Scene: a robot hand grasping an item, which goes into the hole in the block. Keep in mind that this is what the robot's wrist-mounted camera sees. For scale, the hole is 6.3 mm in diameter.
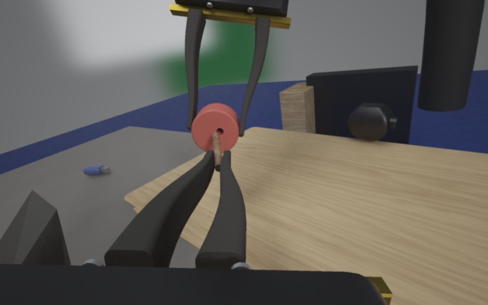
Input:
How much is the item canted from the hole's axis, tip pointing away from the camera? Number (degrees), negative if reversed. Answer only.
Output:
3
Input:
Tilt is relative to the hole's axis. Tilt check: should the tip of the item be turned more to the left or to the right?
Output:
right
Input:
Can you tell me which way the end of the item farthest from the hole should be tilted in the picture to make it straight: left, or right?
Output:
Left
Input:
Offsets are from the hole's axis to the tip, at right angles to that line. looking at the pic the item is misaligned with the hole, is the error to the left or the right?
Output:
to the left
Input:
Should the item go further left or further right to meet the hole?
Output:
right
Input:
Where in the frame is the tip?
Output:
(215, 135)
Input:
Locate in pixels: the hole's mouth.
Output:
(219, 131)
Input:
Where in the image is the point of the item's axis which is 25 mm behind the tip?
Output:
(217, 148)
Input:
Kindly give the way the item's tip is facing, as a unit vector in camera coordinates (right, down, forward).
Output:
[-0.14, -0.43, 0.89]
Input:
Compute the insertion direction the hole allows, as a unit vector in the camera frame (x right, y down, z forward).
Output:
[0.02, -0.44, 0.90]
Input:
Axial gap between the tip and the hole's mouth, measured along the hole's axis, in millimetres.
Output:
8.5 mm
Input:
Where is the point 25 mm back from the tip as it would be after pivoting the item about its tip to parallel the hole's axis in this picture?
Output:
(211, 148)
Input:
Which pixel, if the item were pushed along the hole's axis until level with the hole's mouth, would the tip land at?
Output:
(217, 131)
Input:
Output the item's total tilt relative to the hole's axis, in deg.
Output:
9
